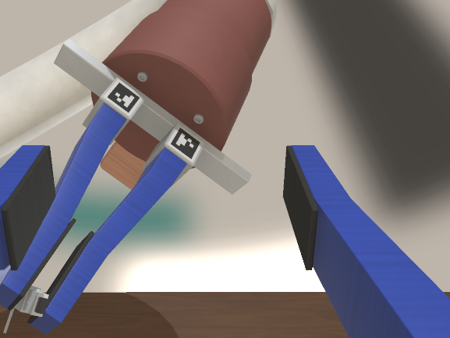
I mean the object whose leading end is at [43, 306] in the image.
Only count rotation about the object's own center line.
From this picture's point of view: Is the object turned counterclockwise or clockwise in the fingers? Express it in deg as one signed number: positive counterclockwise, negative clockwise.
19
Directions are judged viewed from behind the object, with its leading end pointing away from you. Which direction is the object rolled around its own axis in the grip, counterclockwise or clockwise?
Clockwise
